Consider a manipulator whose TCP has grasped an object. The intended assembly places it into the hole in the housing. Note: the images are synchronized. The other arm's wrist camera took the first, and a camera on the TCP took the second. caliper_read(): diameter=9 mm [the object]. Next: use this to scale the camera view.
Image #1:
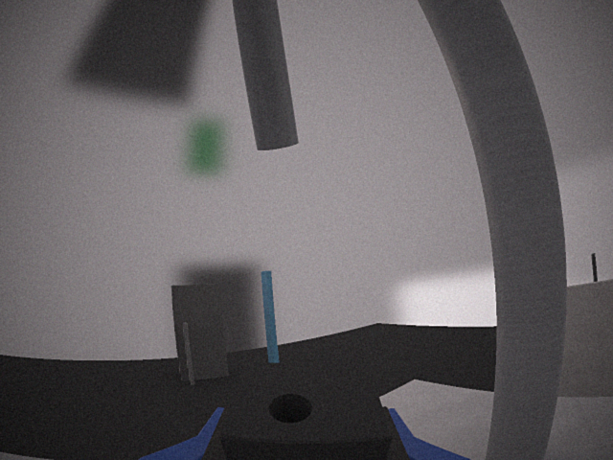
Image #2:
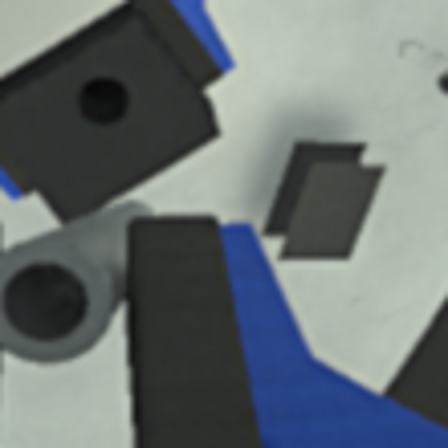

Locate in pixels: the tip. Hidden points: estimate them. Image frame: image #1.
x=277, y=145

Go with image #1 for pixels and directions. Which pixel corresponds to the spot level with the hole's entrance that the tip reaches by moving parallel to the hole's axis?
x=283, y=391

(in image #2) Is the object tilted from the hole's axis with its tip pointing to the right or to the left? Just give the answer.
right

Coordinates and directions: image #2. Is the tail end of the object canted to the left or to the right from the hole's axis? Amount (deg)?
3.4° left

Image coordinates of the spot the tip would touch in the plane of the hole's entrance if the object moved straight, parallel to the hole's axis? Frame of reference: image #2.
x=129, y=118

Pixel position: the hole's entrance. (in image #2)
x=103, y=101

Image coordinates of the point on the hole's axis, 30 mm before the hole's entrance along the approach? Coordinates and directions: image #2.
x=101, y=143

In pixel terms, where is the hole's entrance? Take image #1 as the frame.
x=290, y=407

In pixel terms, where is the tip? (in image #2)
x=131, y=226

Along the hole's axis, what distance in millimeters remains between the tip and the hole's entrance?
62.9 mm

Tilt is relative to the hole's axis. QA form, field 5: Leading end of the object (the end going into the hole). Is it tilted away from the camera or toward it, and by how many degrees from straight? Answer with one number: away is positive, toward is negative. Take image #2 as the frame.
19.3°

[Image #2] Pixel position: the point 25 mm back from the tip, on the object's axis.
x=122, y=234

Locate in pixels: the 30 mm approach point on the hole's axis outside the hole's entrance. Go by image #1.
x=287, y=305

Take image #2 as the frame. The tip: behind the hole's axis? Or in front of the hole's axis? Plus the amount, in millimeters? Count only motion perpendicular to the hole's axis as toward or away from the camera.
3.9 mm behind

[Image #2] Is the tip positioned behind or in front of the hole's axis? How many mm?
3.9 mm behind

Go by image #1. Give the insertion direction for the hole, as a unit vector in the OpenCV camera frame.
[0.00, 0.99, 0.16]

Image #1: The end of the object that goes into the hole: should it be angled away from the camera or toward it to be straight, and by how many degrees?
Toward the camera, 17.2°

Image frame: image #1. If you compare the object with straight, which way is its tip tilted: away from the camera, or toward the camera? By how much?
Away from the camera, 17.2 degrees

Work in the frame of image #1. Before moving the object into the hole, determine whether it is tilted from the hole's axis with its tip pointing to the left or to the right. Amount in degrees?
9.5° right
